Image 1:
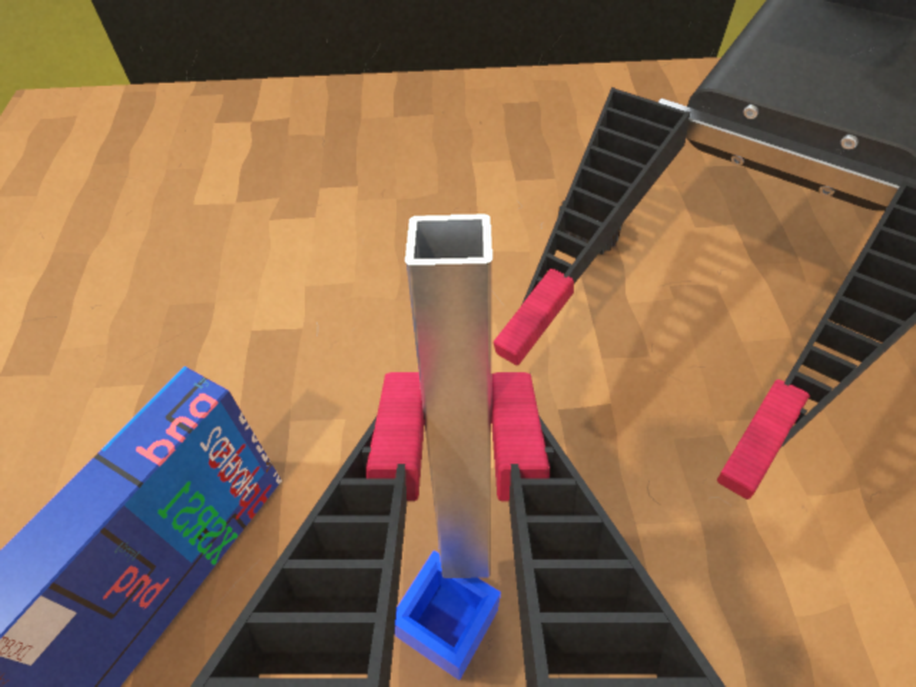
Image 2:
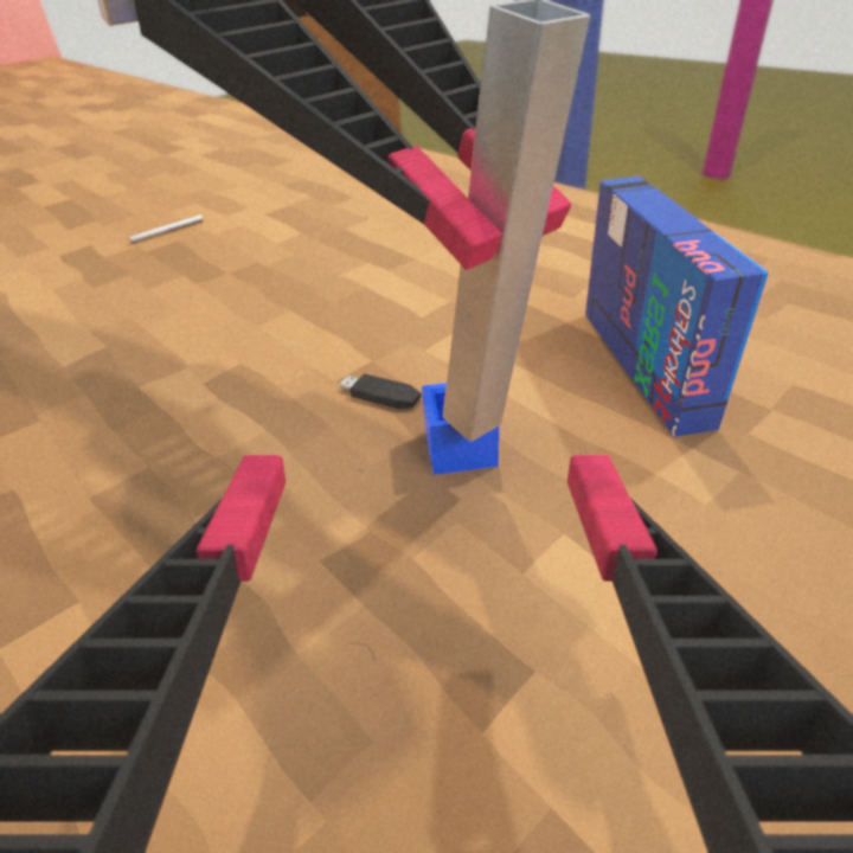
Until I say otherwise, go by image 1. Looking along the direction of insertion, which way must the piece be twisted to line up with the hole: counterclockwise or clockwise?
clockwise
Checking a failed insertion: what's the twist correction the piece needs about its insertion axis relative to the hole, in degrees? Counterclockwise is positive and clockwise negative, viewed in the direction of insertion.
-32°
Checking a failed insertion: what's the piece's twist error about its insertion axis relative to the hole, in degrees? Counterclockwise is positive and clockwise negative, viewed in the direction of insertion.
32°
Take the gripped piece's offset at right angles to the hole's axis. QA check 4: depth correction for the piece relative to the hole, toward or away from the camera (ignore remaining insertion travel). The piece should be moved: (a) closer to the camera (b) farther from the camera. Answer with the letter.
a
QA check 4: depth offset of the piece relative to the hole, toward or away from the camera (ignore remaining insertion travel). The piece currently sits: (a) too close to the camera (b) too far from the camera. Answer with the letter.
b
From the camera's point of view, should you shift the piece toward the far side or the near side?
The near side
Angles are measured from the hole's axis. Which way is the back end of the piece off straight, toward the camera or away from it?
Away from the camera, by 10°.
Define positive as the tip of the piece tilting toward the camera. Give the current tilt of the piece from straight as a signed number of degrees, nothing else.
10
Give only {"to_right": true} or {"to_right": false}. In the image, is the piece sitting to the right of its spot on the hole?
{"to_right": true}
